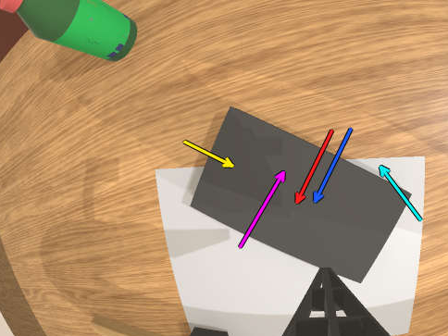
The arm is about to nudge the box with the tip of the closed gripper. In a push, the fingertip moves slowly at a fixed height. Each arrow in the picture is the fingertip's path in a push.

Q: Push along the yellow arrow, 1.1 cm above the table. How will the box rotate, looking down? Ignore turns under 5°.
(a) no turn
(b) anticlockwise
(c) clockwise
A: a
